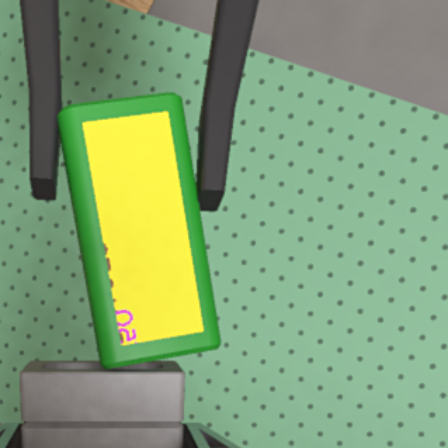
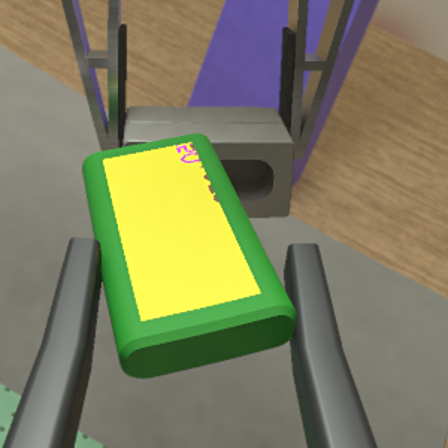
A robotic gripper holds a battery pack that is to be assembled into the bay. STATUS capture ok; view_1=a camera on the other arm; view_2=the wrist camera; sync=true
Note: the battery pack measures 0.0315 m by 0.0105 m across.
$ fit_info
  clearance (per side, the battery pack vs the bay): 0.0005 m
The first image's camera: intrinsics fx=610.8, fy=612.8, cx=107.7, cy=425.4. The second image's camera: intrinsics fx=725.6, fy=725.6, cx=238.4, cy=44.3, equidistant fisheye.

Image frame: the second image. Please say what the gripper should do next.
Tilt the battery pack's tail end 9° to the left and 10° nearer to the camera, pivoting on its tip. Roll it 8° clockwise, as seen from its tail end. Move the battery pack 14 mm to the right and 8 mm further from the camera. Then slide it straight in.
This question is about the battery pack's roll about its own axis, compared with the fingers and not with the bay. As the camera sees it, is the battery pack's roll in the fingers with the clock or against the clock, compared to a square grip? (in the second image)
against the clock
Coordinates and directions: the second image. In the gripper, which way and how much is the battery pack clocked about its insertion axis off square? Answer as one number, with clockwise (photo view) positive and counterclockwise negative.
-7°
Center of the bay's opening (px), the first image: (102, 366)
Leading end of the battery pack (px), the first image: (161, 359)
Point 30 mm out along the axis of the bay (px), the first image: (102, 249)
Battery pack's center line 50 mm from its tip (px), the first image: (127, 160)
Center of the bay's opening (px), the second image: (208, 181)
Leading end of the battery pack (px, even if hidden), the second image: (146, 159)
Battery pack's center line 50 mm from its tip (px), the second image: (194, 298)
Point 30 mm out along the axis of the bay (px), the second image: (219, 238)
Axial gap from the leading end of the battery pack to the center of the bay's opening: 3 mm
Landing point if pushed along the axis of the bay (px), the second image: (146, 154)
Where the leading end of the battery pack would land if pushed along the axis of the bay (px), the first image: (161, 370)
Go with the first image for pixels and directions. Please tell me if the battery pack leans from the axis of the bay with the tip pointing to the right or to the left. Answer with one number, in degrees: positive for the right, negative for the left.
10
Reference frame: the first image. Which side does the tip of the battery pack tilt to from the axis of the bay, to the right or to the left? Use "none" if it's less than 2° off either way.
Right
